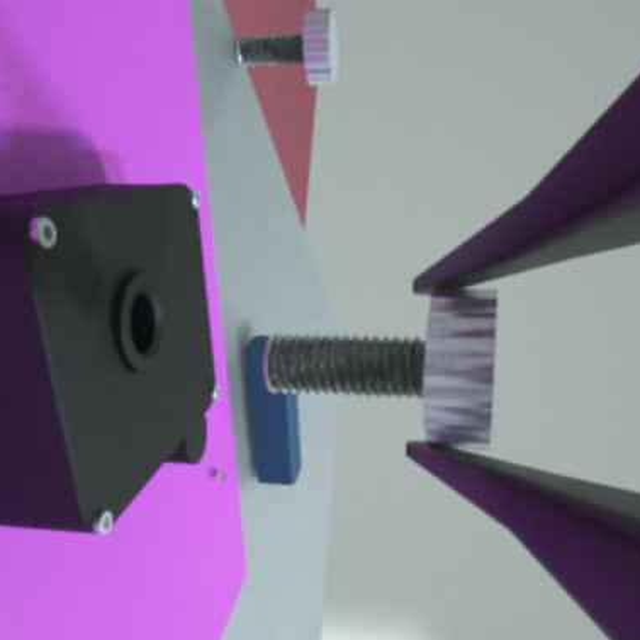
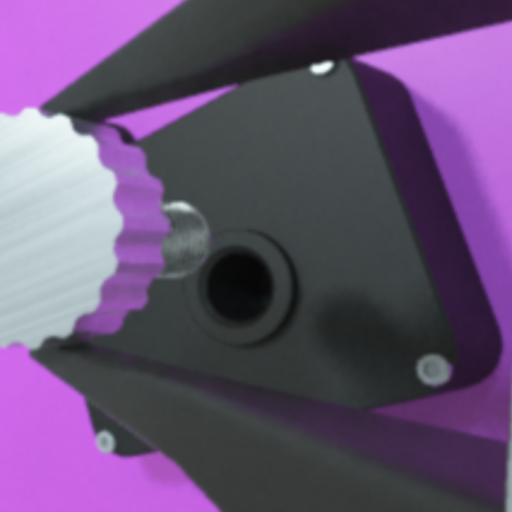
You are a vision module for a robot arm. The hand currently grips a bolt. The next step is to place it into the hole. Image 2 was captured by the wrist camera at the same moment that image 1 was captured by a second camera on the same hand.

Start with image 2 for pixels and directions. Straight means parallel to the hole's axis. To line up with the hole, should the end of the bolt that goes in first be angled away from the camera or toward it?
toward
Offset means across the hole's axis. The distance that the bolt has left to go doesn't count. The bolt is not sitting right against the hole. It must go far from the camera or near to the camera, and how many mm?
Far from the camera, by 8.5 mm.
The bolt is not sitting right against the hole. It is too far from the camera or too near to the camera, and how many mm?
Too near to the camera, by 8.5 mm.
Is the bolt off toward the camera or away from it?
toward
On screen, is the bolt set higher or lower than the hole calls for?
higher
